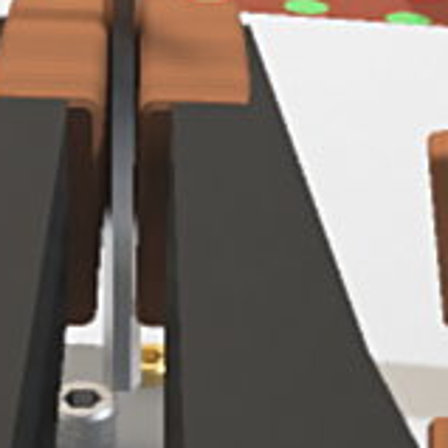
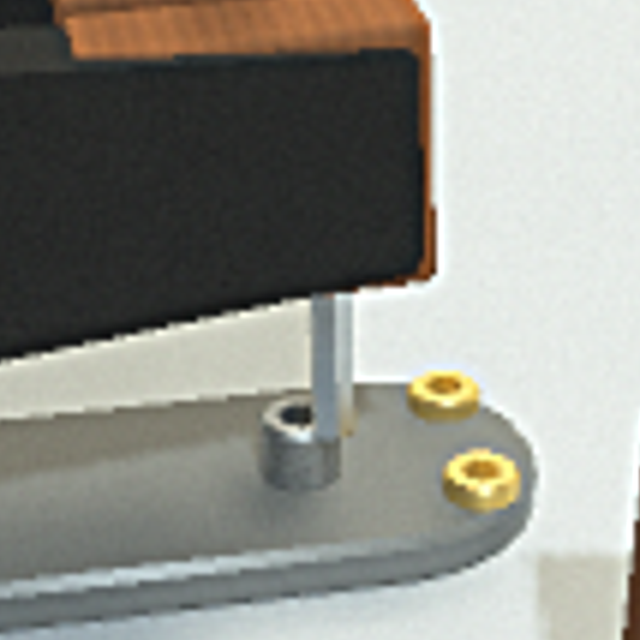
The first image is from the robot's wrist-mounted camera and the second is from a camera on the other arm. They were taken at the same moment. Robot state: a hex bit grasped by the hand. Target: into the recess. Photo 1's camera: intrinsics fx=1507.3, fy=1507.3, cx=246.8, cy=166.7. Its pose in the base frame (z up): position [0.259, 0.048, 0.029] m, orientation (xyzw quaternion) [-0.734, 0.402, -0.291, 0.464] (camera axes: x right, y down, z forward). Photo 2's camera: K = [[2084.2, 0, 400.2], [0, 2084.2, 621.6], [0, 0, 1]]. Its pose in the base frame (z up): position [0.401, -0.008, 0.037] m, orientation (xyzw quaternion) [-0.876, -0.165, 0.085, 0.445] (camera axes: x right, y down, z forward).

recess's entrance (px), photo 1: (82, 398)
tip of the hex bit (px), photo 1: (121, 384)
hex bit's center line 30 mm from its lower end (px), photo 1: (123, 49)
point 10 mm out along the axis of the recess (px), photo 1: (83, 292)
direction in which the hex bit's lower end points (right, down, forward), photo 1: [-0.04, 0.91, 0.40]
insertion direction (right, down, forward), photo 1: [-0.05, 0.91, 0.40]
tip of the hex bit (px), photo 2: (333, 432)
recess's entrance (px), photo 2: (299, 414)
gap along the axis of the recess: 0.2 mm
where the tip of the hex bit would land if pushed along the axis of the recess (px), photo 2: (334, 434)
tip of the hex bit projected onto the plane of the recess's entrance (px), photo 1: (121, 386)

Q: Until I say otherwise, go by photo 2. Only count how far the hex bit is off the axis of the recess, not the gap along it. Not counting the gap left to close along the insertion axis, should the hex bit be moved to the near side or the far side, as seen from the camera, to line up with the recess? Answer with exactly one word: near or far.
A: far

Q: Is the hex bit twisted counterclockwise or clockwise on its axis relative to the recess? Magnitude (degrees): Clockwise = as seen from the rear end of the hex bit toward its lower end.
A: Hard to tell from this view: somewhere between 5.0 degrees clockwise and 25.0 degrees counterclockwise. A closer look or another angle would help.

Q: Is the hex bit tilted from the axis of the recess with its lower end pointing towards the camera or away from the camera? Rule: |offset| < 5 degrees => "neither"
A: neither

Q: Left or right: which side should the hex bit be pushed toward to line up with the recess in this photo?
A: left

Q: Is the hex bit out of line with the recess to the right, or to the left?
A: right

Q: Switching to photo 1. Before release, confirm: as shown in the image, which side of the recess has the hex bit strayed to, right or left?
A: Right

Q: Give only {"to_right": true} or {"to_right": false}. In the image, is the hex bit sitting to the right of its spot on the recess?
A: {"to_right": true}
